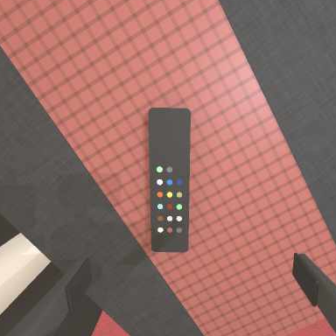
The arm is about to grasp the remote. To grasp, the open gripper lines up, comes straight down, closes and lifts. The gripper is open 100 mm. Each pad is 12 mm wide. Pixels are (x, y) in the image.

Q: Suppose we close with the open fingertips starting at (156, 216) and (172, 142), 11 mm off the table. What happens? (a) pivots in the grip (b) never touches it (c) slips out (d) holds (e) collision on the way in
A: e
